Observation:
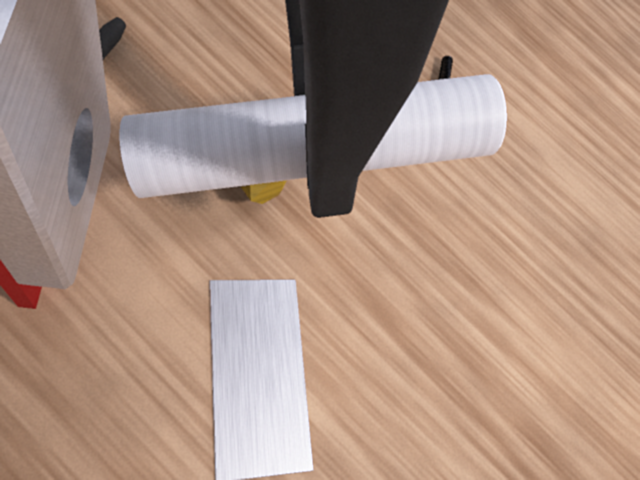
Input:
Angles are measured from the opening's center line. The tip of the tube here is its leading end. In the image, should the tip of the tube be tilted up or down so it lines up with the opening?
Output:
up
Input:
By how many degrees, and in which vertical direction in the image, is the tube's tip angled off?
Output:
17° down
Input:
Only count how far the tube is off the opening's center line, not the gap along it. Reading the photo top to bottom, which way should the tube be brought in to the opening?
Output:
Toward the bottom
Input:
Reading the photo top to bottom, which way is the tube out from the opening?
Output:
Toward the top
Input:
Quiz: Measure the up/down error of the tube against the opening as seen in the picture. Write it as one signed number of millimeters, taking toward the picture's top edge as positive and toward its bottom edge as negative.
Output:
+2.6 mm
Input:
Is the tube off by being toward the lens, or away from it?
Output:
Toward the lens, 3.9 mm.
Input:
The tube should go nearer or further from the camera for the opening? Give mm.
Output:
Further, 3.9 mm.
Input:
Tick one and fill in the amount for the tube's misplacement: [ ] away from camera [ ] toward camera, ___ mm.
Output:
Toward camera, 3.9 mm
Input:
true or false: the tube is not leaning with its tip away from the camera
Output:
false
